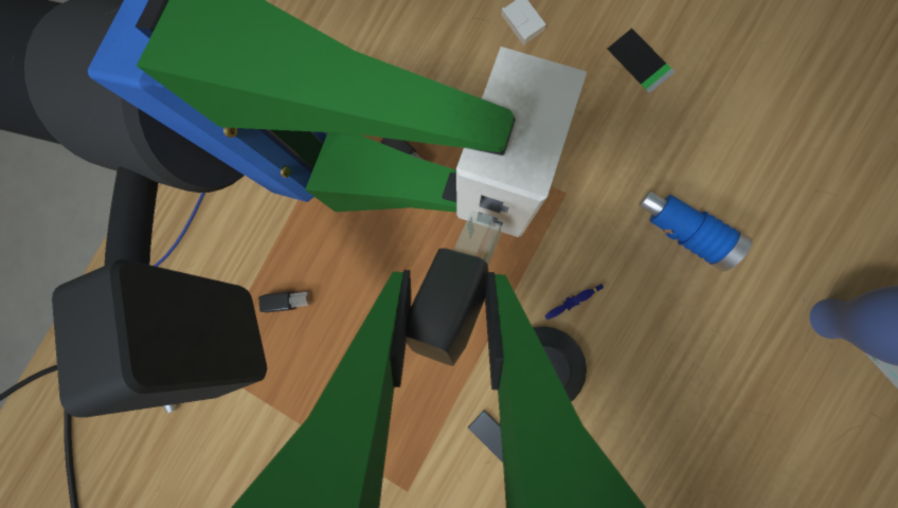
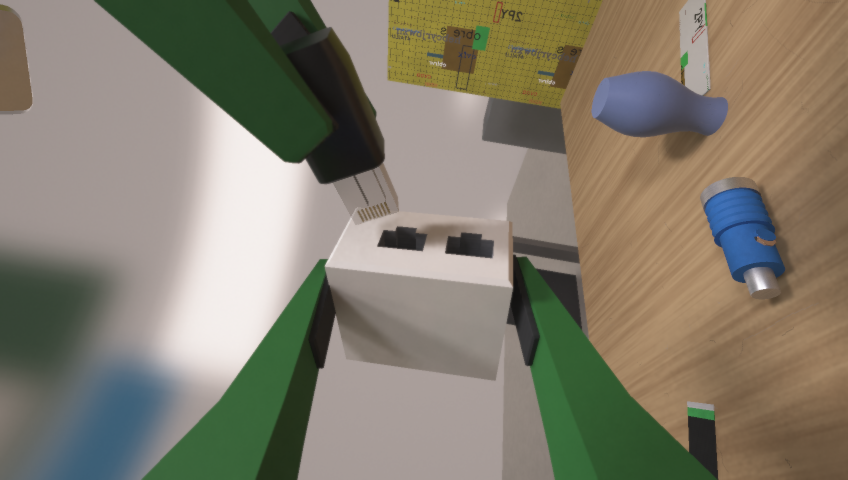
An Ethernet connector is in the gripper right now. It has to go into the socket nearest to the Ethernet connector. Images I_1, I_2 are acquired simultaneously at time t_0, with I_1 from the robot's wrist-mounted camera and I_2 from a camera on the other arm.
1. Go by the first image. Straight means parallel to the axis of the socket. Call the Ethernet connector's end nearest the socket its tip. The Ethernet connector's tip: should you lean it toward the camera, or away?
toward
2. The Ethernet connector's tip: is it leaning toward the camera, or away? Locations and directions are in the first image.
away
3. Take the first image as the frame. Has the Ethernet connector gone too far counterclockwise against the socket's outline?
Yes
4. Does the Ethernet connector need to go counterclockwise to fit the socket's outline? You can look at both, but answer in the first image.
No
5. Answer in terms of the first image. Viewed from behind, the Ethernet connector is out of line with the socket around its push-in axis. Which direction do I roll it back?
Clockwise
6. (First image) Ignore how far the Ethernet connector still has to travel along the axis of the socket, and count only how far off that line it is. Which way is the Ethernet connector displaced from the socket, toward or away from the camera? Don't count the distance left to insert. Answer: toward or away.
toward
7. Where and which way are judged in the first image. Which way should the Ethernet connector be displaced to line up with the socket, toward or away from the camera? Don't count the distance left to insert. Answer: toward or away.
away
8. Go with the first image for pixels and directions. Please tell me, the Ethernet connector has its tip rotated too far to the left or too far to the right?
Too far to the right.
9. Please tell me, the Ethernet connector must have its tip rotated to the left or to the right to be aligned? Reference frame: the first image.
To the left.
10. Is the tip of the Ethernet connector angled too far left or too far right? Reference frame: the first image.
Too far right
